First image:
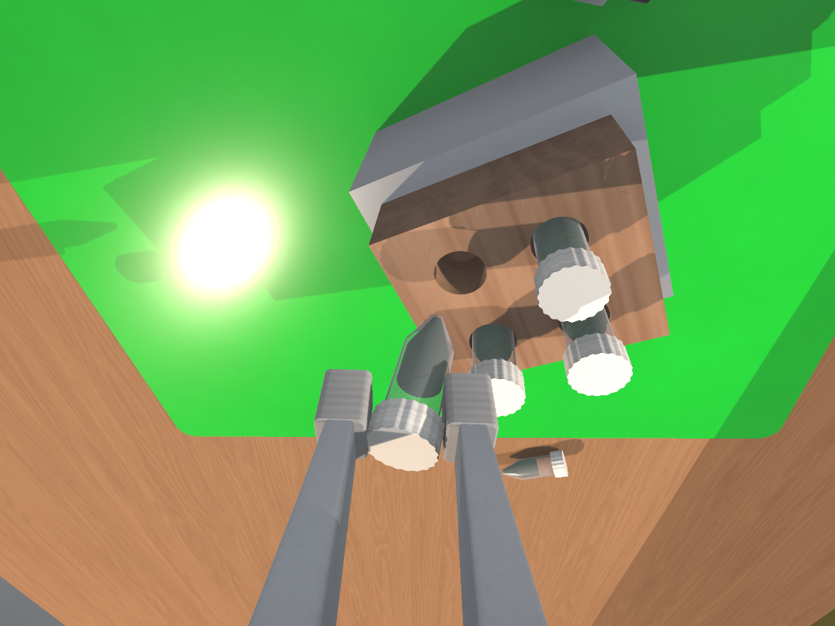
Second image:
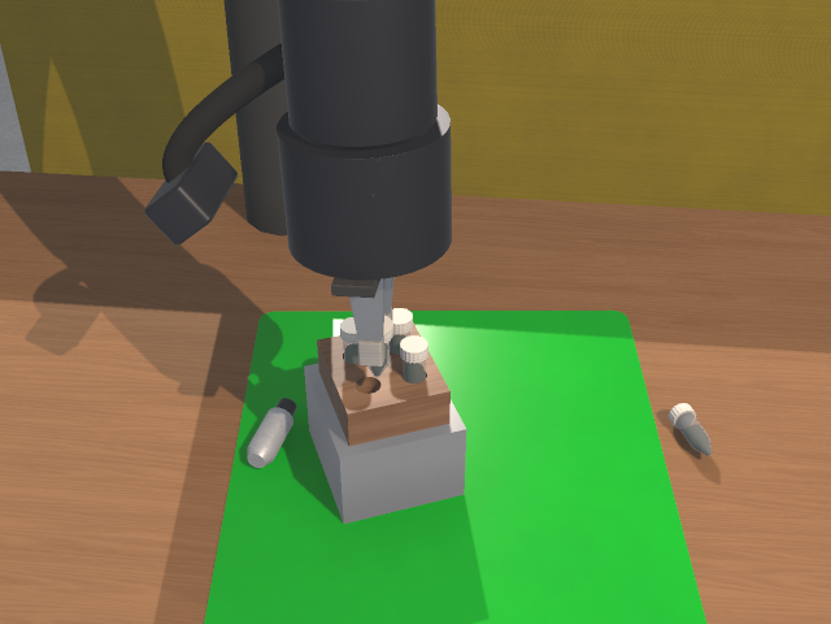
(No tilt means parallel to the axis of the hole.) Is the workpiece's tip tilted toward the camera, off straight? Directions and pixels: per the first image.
Yes.

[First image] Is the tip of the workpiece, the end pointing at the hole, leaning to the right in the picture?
Yes

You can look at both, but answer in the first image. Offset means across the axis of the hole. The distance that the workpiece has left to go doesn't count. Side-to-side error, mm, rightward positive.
-5.4 mm

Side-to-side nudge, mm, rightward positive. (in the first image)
5.4 mm

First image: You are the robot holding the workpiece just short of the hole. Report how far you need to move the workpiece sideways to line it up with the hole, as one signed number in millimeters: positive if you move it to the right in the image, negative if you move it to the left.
+5.4 mm

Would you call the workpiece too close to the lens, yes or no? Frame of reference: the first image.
No

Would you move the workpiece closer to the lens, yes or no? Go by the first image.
Yes

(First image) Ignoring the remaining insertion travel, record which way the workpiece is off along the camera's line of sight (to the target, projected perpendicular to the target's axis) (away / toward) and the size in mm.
Away, 5.9 mm
